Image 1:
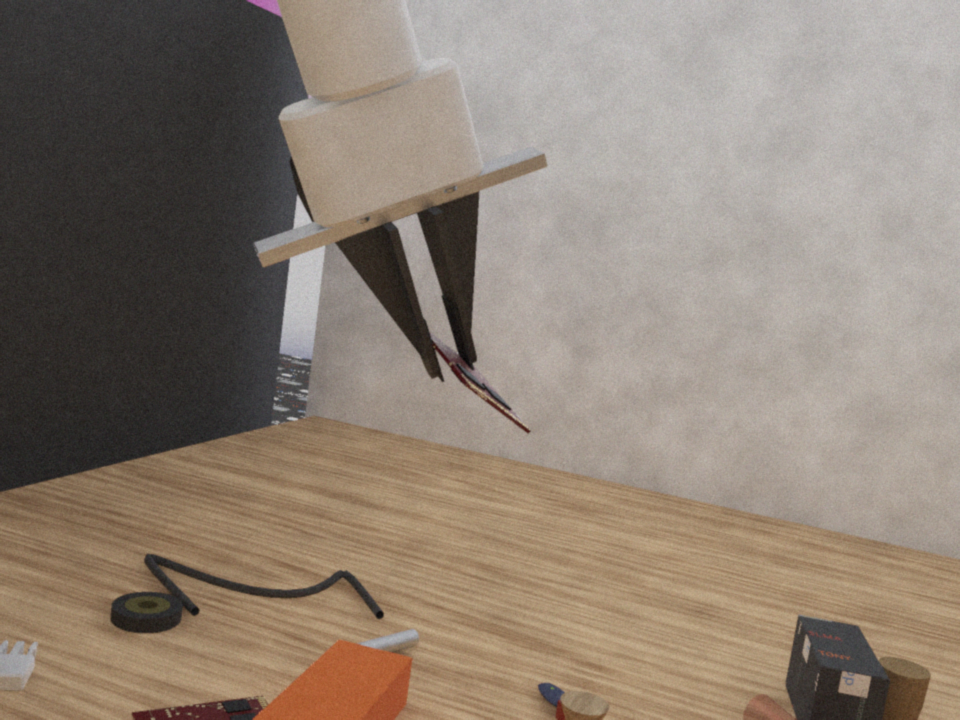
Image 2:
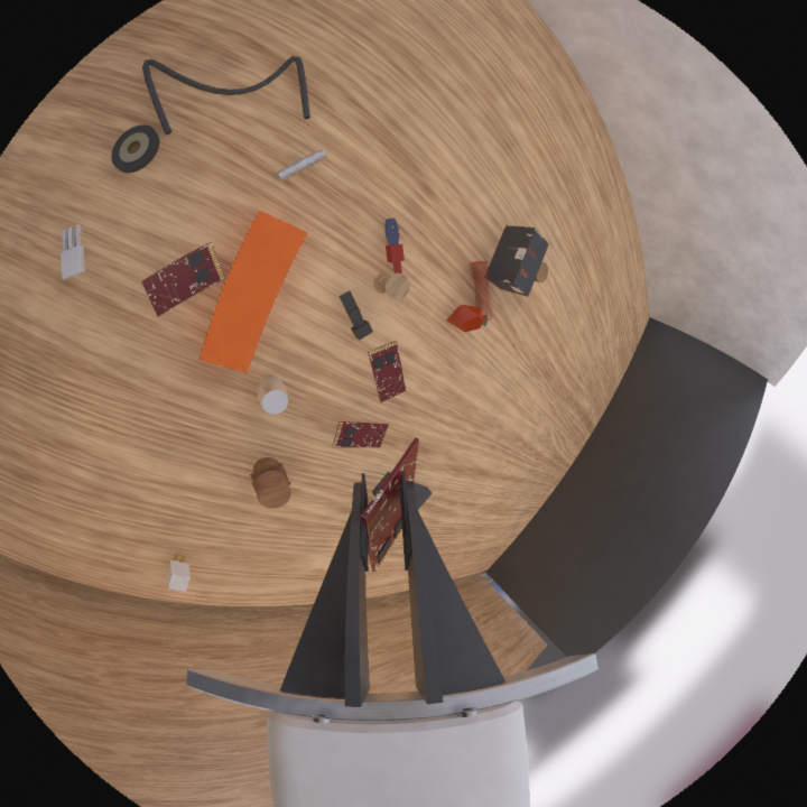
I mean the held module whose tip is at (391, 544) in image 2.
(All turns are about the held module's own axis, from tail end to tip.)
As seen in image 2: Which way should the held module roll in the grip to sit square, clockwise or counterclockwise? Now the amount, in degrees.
32° counterclockwise
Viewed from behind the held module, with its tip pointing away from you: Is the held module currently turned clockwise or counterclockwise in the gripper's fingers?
clockwise
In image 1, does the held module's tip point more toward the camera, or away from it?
toward
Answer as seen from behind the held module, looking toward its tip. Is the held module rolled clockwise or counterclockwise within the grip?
clockwise
